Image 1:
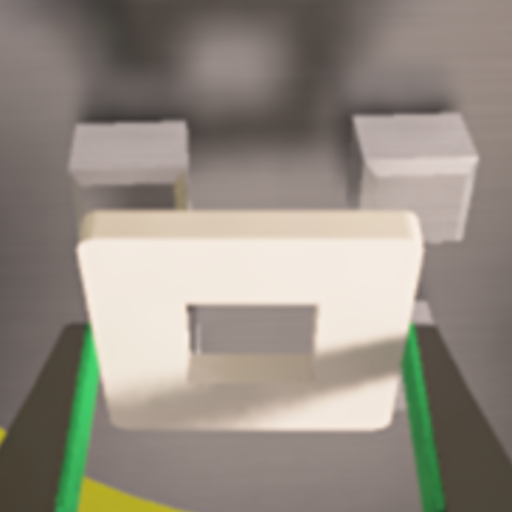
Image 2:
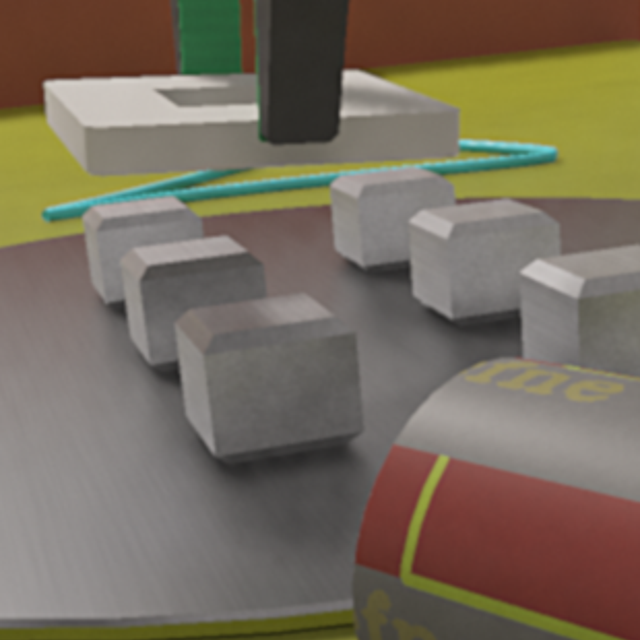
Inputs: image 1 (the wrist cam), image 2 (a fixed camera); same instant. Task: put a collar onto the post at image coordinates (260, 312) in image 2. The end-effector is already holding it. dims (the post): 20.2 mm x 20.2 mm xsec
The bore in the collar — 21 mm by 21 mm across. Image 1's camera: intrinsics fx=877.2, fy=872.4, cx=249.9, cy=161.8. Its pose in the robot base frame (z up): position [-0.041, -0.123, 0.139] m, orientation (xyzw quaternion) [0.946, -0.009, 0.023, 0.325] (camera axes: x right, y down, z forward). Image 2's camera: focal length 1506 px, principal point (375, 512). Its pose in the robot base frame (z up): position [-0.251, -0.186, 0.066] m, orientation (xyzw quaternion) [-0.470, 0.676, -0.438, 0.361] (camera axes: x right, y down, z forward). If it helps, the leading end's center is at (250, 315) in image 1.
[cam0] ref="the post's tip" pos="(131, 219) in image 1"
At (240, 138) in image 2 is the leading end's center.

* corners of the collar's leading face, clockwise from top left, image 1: (81, 209), (418, 209), (384, 399), (116, 399)
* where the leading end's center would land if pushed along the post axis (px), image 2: (255, 281)
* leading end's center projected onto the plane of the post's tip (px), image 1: (244, 231)

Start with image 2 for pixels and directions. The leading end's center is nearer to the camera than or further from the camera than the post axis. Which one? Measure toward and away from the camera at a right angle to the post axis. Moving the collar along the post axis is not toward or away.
further
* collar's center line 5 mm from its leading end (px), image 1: (250, 340)
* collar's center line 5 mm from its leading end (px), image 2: (239, 102)
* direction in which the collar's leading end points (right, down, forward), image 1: [0.00, -0.66, 0.75]

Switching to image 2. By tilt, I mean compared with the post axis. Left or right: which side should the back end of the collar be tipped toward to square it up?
Left

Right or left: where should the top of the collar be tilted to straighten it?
left
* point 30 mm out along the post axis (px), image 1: (120, 349)
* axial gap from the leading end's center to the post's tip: 20 mm

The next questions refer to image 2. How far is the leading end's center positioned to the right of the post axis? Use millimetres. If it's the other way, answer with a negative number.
0

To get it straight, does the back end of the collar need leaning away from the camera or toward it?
Away from the camera

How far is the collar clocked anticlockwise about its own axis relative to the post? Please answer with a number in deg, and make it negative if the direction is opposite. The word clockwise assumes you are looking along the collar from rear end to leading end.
0
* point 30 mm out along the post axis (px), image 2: (236, 80)
